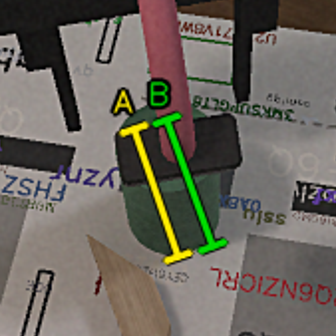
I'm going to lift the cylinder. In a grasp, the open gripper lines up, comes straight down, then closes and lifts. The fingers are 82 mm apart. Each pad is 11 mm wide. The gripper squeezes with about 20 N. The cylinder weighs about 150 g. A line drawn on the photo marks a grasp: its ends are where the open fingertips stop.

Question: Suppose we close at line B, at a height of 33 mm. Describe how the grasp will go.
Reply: It's held firmly, and lifts cleanly.
